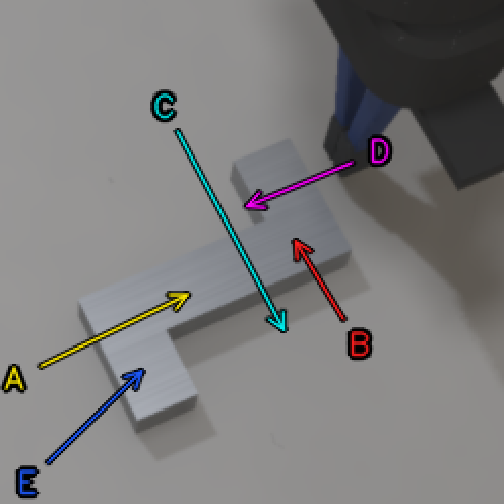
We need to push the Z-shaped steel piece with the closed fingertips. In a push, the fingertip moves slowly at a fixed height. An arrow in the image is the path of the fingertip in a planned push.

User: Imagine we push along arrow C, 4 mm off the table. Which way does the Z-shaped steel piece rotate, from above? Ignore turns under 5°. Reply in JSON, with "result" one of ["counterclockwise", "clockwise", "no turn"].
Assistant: {"result": "clockwise"}
